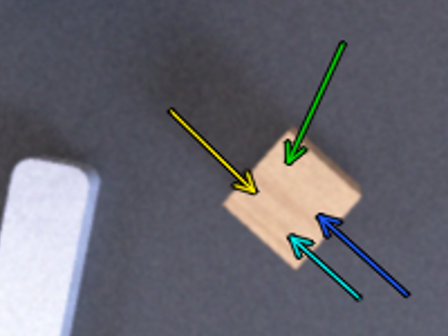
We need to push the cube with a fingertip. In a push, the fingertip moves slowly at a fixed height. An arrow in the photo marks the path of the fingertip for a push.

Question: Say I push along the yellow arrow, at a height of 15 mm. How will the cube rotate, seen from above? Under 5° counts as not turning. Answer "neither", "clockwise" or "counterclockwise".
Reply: counterclockwise
